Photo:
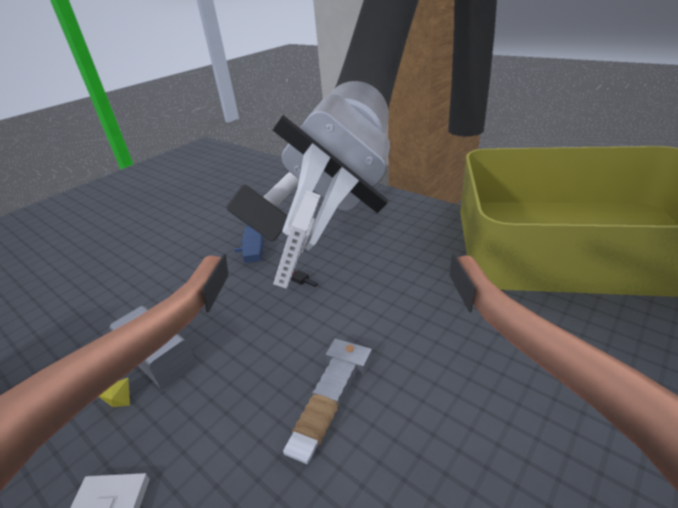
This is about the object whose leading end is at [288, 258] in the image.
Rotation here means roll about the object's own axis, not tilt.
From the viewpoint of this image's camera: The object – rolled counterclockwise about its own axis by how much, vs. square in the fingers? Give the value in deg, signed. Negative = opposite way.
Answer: 19
